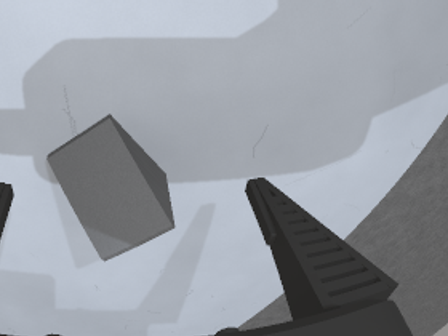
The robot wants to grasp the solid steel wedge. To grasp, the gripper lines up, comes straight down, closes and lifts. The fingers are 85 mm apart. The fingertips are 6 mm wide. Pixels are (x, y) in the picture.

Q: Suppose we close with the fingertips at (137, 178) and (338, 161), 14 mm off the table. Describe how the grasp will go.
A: A finger hits the solid steel wedge on the way in.
